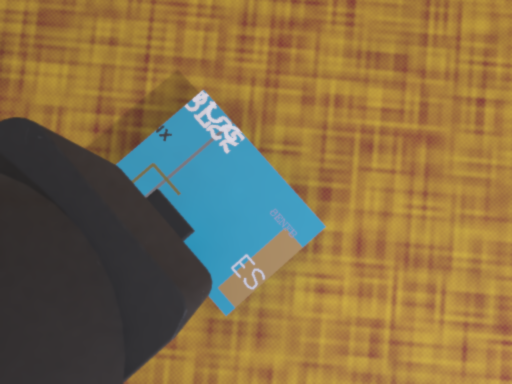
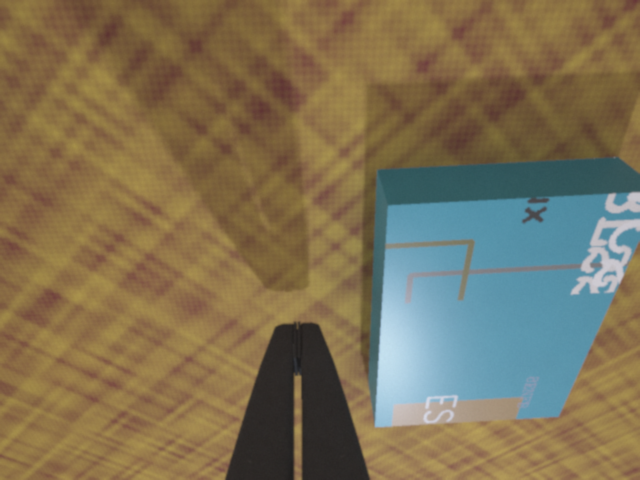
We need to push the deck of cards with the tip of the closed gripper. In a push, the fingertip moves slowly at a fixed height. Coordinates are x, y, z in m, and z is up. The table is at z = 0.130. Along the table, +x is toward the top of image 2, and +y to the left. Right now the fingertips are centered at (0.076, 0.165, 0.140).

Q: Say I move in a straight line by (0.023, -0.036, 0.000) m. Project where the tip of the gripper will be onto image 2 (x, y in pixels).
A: (419, 270)

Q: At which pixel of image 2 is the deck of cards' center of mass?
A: (480, 310)

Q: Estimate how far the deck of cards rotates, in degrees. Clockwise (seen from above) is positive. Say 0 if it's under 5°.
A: 20
